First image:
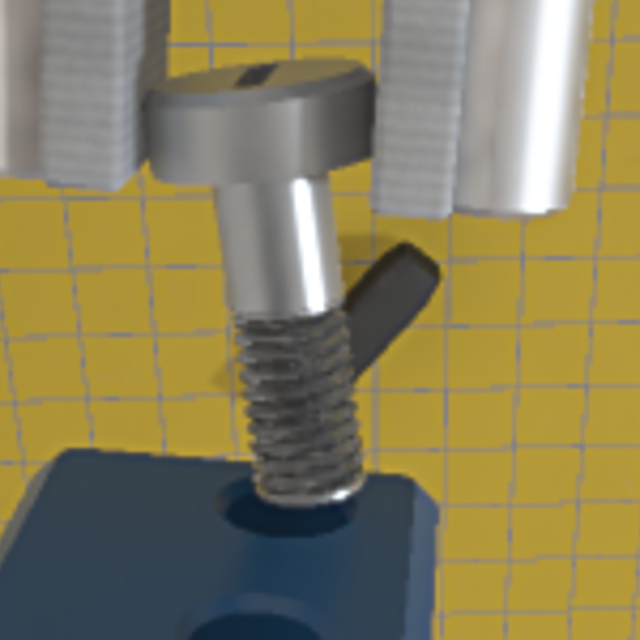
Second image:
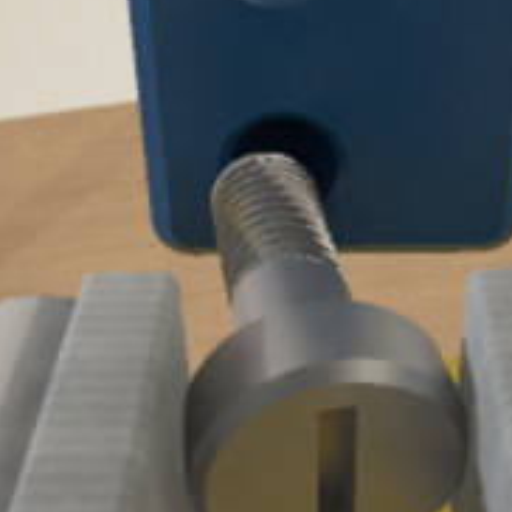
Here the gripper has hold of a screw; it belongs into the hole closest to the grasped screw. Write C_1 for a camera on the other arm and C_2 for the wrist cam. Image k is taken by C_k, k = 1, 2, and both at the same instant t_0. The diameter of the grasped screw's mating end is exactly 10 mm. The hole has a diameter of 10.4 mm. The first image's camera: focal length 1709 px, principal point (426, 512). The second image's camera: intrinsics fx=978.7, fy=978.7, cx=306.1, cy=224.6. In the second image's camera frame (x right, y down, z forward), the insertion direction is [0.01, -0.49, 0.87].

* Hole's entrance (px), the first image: (286, 504)
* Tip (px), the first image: (311, 486)
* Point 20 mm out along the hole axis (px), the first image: (296, 286)
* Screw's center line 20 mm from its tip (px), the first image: (281, 263)
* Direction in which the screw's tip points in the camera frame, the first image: [0.10, 0.92, 0.37]
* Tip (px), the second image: (262, 195)
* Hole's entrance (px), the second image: (283, 172)
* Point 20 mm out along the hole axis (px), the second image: (275, 287)
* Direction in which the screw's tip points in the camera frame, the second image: [-0.17, -0.55, 0.82]
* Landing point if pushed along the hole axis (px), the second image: (262, 190)
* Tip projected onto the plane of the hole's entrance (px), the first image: (311, 496)
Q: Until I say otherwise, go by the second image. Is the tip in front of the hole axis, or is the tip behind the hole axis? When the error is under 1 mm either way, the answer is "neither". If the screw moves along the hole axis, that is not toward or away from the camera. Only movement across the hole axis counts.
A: Behind
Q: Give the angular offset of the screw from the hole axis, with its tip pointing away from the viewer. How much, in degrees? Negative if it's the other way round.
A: -4
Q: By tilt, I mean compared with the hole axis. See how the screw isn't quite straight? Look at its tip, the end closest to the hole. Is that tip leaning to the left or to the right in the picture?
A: Left
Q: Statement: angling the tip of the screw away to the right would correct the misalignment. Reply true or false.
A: true
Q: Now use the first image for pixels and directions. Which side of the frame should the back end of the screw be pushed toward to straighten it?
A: Right
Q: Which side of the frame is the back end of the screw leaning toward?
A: Left
